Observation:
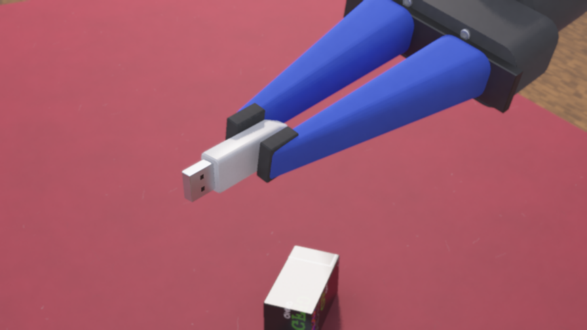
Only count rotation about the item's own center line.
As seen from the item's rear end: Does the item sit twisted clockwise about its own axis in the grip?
yes
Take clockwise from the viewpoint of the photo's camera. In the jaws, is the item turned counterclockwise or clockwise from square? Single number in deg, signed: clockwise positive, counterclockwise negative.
-12.3
